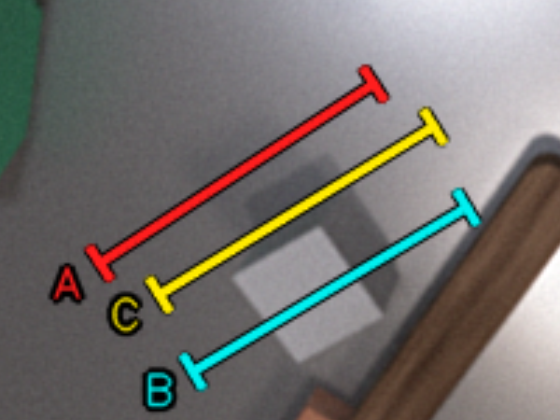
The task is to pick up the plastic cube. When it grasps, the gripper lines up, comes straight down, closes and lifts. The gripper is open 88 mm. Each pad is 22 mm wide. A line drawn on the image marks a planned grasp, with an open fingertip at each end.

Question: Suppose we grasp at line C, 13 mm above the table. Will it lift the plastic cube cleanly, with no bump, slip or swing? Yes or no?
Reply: Yes
